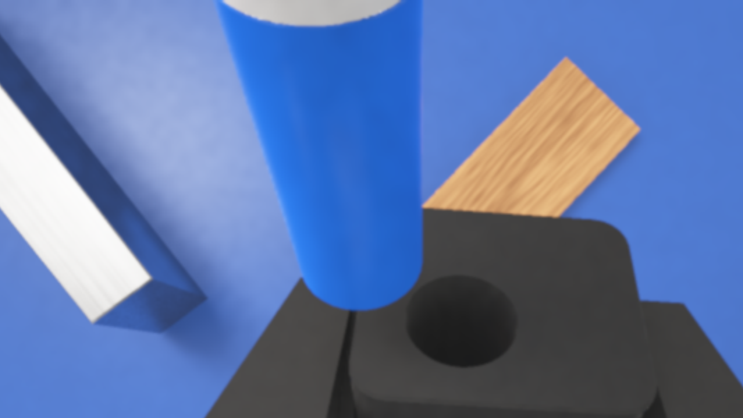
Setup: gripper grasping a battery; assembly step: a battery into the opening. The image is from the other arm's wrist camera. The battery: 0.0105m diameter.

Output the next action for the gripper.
Swing the battery's back end 4 degrees farther from the camera, pivoting on its leading end. Shift the battery 0.96 cm right and 0.15 cm farther from the camera. Then push it straight in.
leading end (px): [362, 262]
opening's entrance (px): [461, 318]
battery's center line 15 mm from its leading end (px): [339, 113]
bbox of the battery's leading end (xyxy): [303, 218, 419, 310]
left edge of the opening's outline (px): [404, 317]
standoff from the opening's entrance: 1.00 cm
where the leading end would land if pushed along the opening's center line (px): [369, 328]
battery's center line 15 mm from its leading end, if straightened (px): [345, 102]
